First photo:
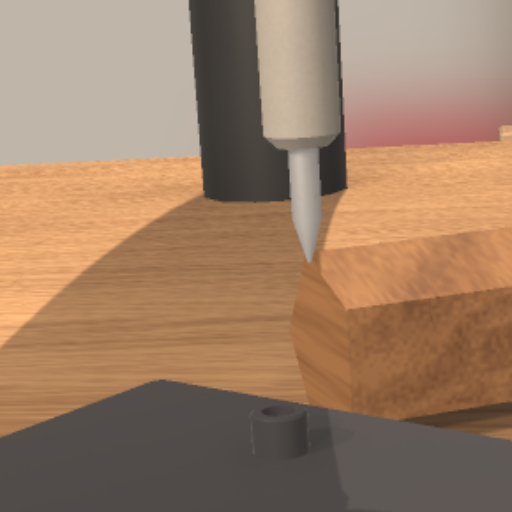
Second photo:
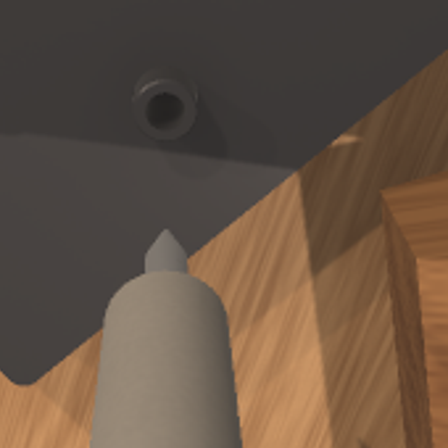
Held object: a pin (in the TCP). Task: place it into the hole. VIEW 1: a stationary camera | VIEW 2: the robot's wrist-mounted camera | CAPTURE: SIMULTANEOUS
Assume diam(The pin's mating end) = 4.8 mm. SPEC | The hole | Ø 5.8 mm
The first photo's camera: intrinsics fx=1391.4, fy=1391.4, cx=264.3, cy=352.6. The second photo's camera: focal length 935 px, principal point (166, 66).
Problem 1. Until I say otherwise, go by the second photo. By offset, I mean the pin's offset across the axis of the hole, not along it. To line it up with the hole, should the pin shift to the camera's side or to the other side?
the camera's side
